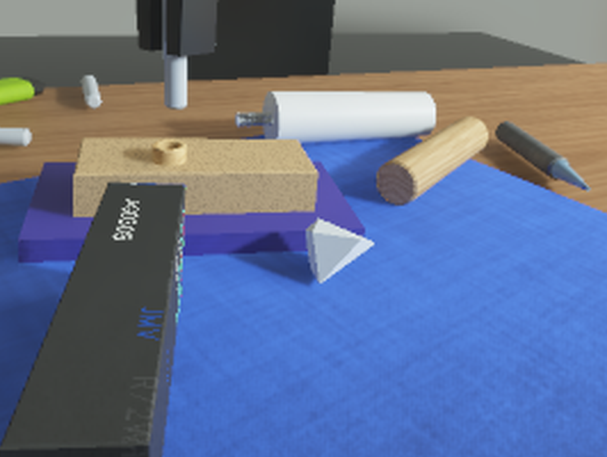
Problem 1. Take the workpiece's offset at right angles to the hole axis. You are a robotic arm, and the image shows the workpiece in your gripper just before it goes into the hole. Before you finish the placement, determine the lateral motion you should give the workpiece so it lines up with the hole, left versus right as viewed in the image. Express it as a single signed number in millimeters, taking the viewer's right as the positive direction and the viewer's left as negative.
-2.1 mm

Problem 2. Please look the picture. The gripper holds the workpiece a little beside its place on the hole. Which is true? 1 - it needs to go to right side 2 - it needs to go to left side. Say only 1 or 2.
2
